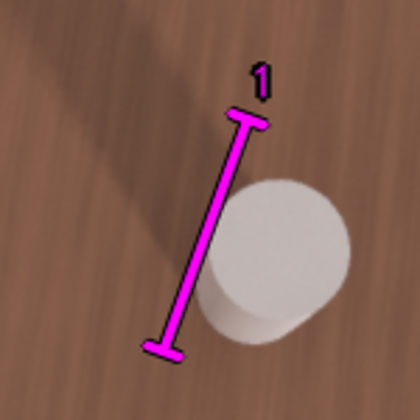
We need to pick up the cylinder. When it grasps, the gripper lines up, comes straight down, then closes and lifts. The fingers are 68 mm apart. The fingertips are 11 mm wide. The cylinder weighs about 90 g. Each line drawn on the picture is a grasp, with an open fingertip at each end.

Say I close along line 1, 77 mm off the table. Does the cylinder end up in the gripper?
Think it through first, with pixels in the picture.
Open fingertips: (163, 351) and (247, 119)
Way in: clear.
The fingers overlap it by 18 mm from their tips.
They meet a corner or a slope.
That's too steep for friction to hold.
Answer: No.
